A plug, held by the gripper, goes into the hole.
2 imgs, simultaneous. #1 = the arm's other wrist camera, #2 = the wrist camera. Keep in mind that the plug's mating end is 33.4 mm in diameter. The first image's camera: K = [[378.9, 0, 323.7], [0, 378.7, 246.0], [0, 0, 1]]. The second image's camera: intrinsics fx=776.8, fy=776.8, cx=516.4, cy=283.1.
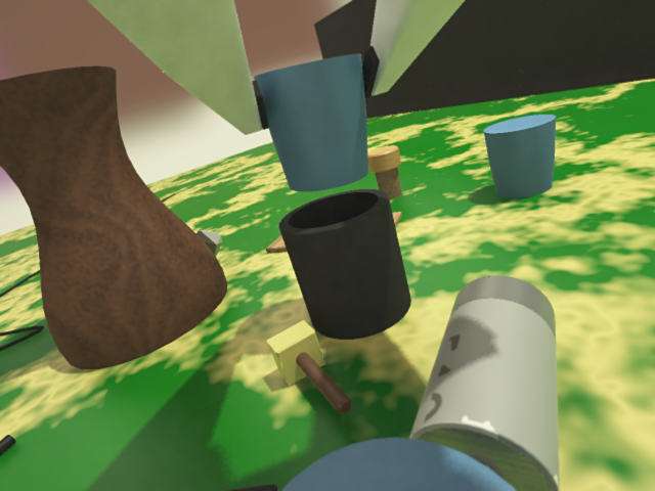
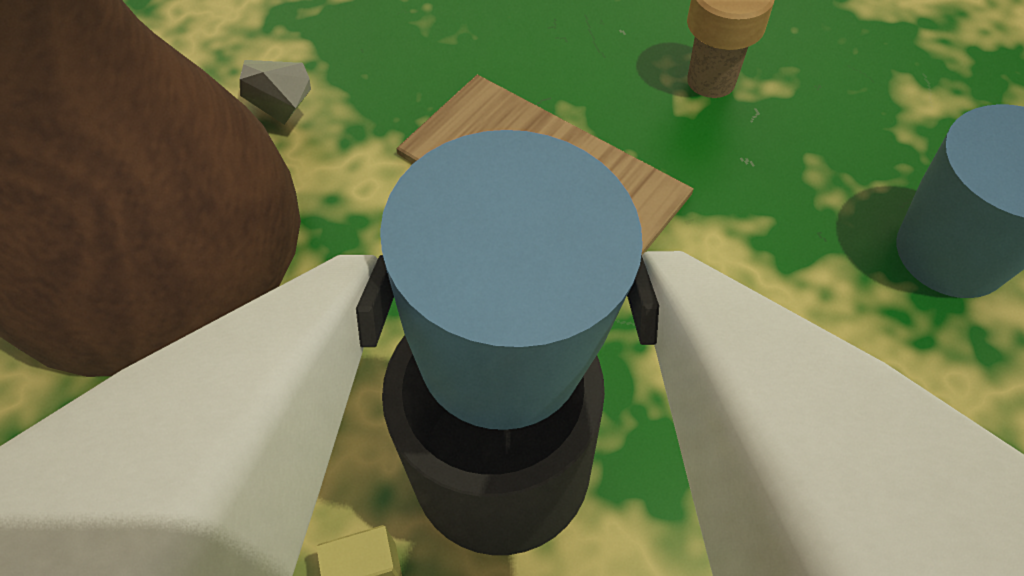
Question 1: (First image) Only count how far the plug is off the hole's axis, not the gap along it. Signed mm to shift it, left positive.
2 mm
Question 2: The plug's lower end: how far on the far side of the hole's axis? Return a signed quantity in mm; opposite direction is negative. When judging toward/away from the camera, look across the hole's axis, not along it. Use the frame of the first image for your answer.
2
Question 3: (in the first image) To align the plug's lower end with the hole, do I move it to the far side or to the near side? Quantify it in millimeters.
2 mm to the near side
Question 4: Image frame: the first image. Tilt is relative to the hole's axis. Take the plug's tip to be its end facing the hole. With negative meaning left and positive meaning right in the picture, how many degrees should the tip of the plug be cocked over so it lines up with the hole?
4.6°
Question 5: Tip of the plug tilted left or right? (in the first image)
Left
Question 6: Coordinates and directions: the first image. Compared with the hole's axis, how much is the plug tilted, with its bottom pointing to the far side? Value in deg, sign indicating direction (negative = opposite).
0.7
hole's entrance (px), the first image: (332, 208)
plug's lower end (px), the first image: (328, 179)
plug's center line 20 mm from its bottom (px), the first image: (317, 122)
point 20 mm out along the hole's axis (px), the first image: (317, 155)
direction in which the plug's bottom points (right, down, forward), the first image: [0.19, 0.90, 0.39]
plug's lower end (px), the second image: (501, 351)
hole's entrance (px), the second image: (493, 385)
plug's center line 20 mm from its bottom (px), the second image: (506, 294)
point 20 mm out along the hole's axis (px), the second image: (487, 334)
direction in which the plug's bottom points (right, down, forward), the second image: [-0.06, 0.51, 0.86]
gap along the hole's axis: 11 mm
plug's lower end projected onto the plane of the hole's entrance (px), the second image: (503, 376)
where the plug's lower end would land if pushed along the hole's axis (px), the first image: (336, 206)
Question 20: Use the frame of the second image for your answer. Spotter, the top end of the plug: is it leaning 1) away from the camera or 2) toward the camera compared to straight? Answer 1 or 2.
2
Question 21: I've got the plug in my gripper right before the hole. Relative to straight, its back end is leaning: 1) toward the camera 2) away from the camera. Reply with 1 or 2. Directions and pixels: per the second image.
1
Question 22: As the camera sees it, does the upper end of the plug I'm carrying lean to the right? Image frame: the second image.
Yes
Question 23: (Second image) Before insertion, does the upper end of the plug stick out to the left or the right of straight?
right
